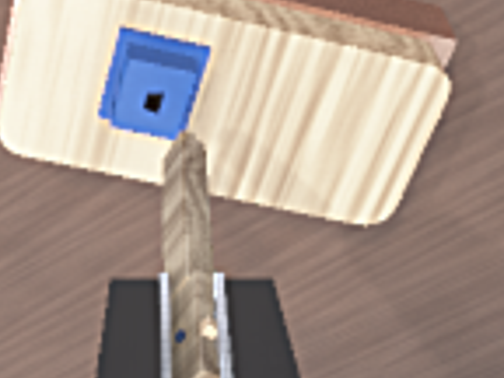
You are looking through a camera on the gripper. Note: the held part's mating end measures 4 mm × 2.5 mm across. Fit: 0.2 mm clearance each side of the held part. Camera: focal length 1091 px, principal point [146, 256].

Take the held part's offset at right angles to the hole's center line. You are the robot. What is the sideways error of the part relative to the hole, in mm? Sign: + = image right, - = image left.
+4.9 mm
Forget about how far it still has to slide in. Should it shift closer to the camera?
Yes
